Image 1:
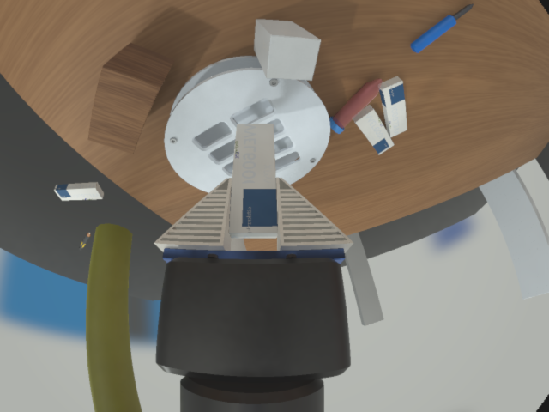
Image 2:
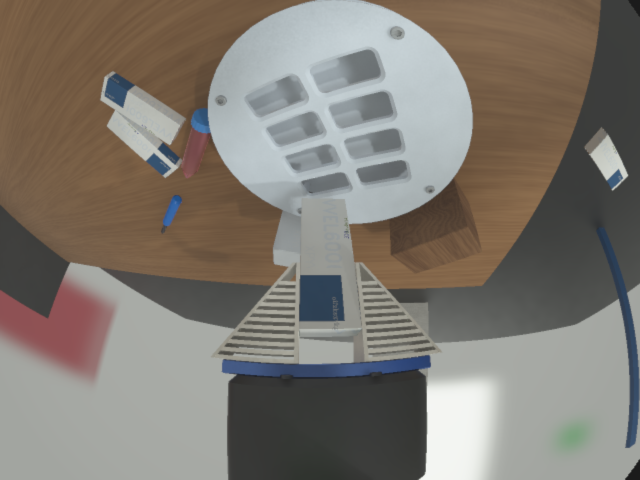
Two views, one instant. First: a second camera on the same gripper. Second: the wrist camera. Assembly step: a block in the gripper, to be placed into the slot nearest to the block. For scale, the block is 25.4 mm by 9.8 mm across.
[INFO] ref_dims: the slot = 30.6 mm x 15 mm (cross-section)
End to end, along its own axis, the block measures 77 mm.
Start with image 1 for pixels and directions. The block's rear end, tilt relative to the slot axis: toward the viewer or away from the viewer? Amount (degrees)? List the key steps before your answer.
Leading end at (255, 128)
50 mm back along its center line: (254, 190)
If it were straight, that would be at (266, 183)
The difference has a component of 5.6 px away from the viewer
At about 1.04 px/mm, that's 5.6 / 1.04 = 5.4 mm
Its rear end leans asin(5.4 / 50) = 6° that way, so its leading end points toward the viewer
Answer: Away, 6 degrees
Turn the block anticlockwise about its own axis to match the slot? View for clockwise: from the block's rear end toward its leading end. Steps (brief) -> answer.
Across its leading end, its midline runs from (237, 128) to (273, 128)
Matched to the slot, that would run from (239, 133) to (271, 122)
So it's rolled about 26° clockwise
Answer: Yes
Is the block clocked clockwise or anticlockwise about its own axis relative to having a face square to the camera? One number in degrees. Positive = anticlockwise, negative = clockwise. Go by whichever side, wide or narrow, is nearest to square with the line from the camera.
+3
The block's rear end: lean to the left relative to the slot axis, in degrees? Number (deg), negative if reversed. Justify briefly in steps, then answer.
Leading end at (255, 128)
50 mm back along its center line: (254, 190)
If it were straight, that would be at (266, 183)
The difference has a component of 14.1 px to the left
At about 1.76 px/mm, that's 14.1 / 1.76 = 8.0 mm
Its rear end leans asin(8.0 / 50) = 9° that way, so its leading end points to the right
Answer: +9
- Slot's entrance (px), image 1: (253, 114)
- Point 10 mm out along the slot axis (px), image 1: (254, 122)
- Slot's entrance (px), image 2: (324, 186)
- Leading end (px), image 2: (322, 204)
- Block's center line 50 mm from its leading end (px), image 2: (327, 277)
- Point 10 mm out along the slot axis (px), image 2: (323, 198)
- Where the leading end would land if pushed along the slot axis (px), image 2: (325, 185)
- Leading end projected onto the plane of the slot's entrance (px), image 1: (252, 116)
